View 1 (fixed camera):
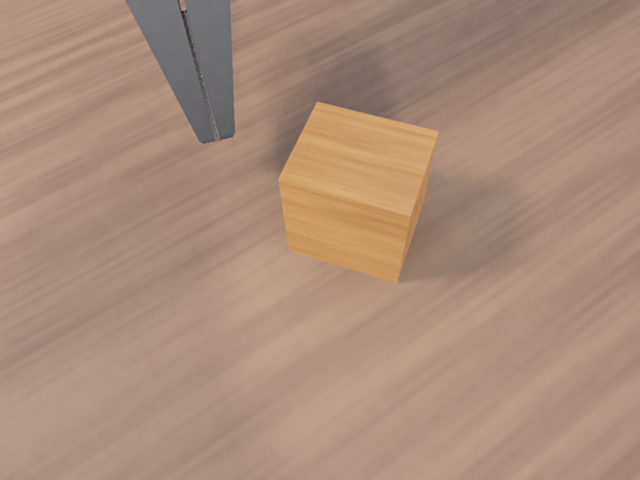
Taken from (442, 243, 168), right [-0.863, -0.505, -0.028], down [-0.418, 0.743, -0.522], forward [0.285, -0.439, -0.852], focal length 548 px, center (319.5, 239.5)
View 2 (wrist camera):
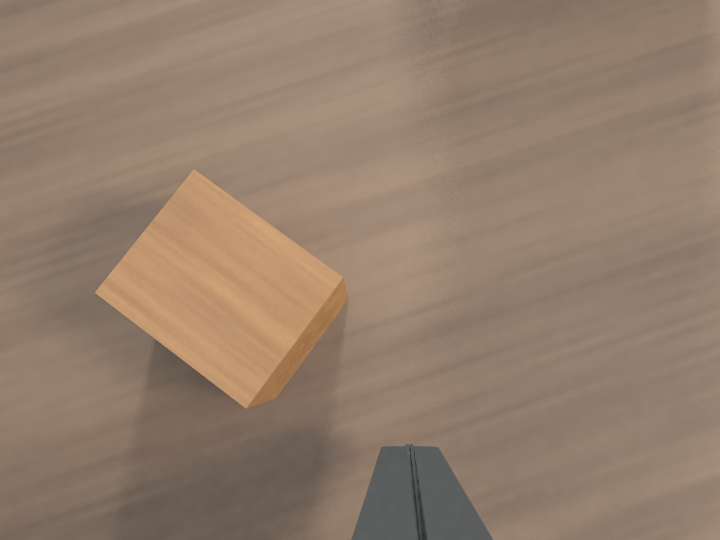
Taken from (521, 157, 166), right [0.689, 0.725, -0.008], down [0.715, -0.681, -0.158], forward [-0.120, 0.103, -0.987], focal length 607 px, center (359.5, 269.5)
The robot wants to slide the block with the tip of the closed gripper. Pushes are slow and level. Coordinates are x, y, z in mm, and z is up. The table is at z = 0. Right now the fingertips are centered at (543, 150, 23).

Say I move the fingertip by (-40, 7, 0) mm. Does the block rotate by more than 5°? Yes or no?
Yes

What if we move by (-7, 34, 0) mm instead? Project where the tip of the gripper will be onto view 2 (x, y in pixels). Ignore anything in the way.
(493, 330)

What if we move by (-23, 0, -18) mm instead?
(342, 381)

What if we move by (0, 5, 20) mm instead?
(434, 453)
